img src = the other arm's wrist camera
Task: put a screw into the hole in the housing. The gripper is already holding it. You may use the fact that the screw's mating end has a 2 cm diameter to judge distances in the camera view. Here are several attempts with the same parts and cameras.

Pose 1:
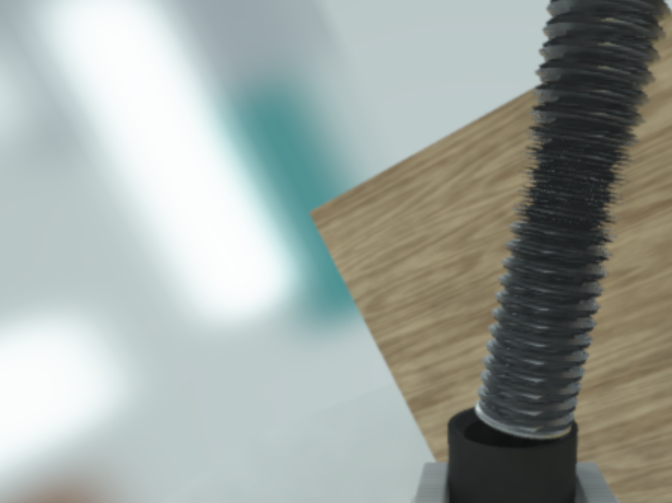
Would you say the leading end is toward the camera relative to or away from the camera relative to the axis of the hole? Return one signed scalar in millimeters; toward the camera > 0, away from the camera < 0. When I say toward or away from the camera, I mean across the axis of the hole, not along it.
+7

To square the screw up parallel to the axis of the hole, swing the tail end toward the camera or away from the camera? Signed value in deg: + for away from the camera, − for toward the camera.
+2

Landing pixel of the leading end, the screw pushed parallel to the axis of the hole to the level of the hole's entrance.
(522, 438)

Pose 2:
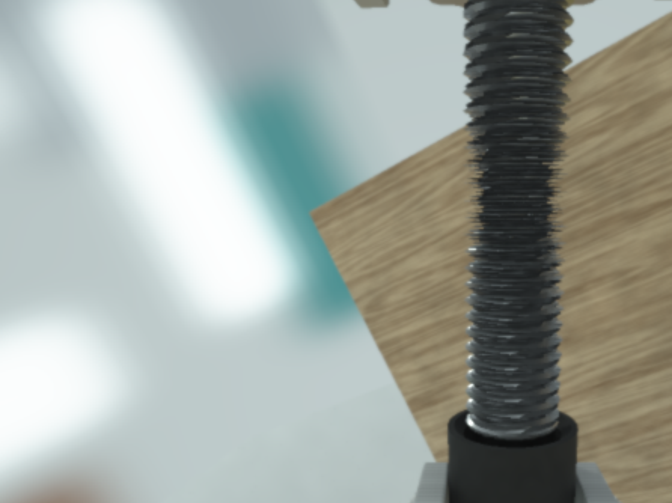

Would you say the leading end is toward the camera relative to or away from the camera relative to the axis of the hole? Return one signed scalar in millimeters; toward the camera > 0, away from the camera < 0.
0

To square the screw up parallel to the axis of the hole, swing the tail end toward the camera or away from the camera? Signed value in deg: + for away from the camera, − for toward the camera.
0

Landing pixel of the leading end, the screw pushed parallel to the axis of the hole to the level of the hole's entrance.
(512, 424)

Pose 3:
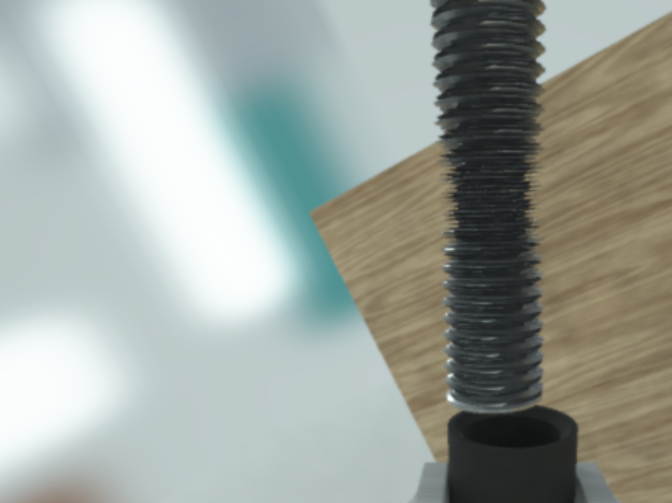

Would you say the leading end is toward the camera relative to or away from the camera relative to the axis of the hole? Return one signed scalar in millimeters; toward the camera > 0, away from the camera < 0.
+5

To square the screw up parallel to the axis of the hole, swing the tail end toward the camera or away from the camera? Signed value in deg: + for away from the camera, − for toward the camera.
0

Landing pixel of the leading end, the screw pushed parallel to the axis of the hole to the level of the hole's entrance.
(494, 432)

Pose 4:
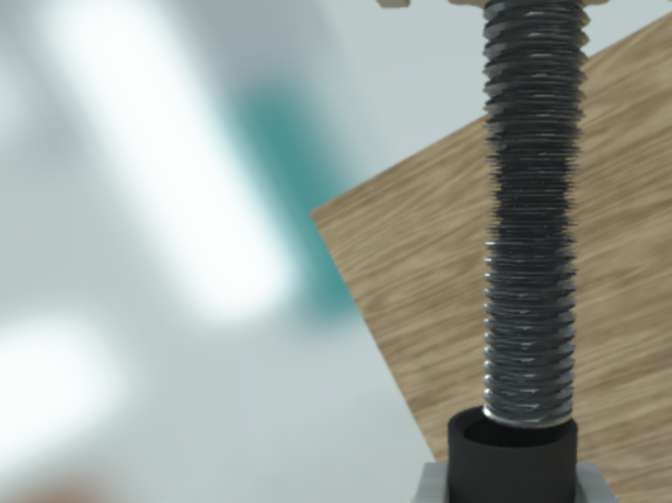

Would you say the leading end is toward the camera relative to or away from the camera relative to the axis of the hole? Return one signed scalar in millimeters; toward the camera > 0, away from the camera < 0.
-4

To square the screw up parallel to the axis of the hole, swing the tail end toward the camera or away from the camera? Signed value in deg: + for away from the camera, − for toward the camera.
0

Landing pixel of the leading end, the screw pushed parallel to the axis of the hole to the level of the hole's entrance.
(527, 418)

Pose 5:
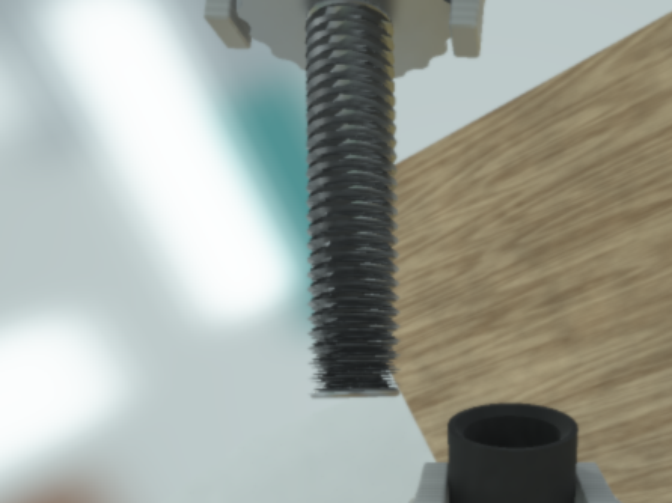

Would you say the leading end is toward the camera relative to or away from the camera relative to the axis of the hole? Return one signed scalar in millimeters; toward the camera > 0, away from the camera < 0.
-7

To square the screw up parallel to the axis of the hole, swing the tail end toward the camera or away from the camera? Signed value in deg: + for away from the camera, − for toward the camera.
-19

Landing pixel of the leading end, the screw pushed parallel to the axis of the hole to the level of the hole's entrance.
(356, 418)

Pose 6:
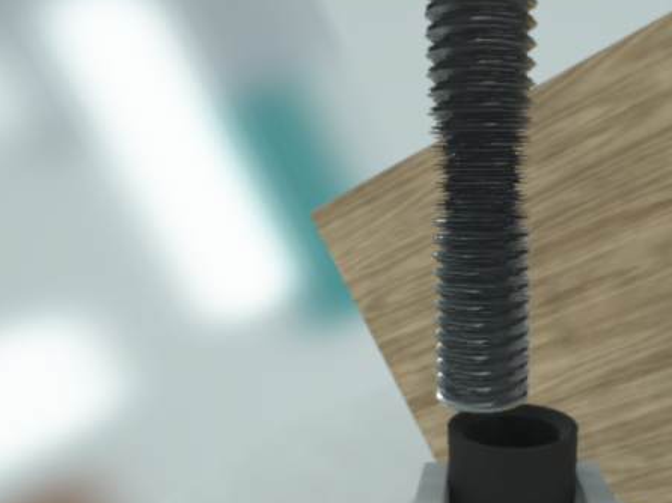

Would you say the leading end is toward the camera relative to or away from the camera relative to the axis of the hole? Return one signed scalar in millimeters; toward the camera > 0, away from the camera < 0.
-1

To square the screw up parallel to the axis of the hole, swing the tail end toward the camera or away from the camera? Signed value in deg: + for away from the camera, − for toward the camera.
+2

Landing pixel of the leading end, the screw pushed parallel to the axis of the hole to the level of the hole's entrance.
(482, 423)

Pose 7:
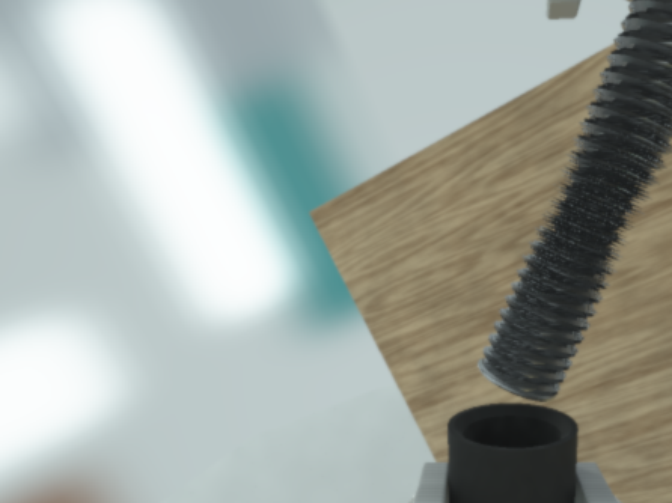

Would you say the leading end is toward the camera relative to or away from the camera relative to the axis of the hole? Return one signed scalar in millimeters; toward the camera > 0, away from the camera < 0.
-11

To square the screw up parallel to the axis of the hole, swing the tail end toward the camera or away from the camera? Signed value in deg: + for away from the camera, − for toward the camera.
+2

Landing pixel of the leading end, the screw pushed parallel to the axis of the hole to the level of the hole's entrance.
(515, 406)

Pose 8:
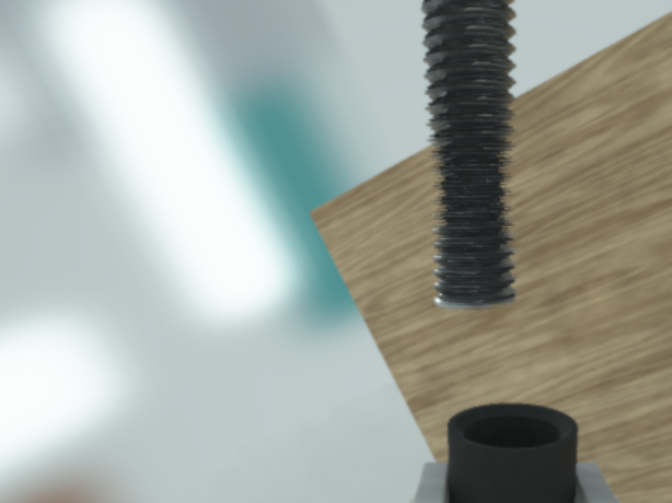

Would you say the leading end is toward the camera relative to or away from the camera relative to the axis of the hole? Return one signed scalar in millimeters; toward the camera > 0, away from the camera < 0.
-21

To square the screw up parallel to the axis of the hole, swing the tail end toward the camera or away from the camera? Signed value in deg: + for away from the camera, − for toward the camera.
+1

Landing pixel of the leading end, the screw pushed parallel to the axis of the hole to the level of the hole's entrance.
(475, 393)
